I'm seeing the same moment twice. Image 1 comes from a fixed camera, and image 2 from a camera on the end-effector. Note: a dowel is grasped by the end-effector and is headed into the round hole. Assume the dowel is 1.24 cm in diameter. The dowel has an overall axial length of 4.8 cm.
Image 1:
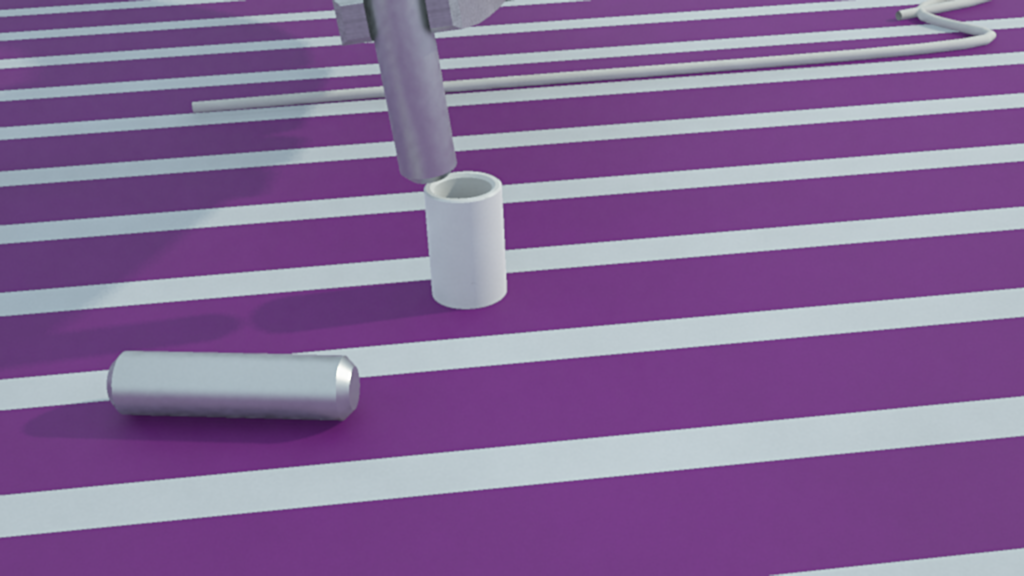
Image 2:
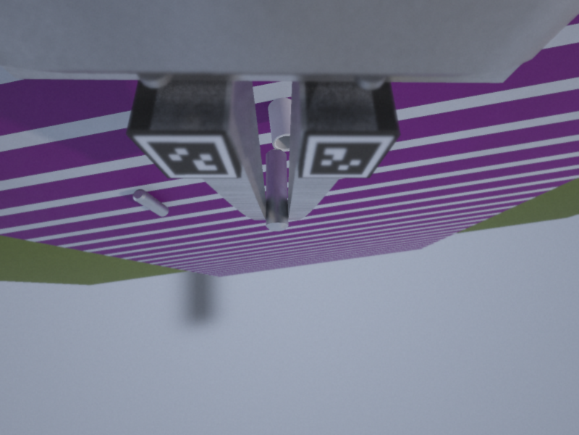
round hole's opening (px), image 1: (462, 185)
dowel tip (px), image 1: (430, 175)
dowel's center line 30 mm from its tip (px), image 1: (405, 41)
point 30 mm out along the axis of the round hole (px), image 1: (454, 52)
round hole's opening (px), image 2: (286, 143)
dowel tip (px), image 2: (276, 152)
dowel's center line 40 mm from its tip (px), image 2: (277, 215)
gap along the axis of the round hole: 4 mm
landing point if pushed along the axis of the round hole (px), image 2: (275, 147)
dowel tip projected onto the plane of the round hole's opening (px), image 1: (431, 191)

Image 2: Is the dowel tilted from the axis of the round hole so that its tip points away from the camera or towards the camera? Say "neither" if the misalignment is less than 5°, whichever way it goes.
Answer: neither

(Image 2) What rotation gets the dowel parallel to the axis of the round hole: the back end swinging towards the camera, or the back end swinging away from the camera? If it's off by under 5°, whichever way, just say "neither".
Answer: neither

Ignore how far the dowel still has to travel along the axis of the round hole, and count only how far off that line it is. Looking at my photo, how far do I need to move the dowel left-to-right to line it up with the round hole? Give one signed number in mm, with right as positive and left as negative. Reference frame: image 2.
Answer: +7 mm

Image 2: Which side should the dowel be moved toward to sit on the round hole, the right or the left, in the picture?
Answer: right

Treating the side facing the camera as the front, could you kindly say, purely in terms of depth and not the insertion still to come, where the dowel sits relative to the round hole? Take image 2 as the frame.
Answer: Behind it

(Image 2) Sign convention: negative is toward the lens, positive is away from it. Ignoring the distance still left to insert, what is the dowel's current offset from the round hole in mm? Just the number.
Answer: 2

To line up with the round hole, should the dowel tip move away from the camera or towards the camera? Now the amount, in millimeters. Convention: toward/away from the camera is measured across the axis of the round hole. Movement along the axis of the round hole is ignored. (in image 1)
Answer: away, 2 mm

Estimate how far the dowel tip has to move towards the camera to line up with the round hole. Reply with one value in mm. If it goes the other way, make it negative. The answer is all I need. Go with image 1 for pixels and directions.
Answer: -2

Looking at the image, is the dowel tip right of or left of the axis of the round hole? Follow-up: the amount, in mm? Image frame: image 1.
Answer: left, 7 mm

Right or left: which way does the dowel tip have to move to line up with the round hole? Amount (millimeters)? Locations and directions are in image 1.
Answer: right, 7 mm
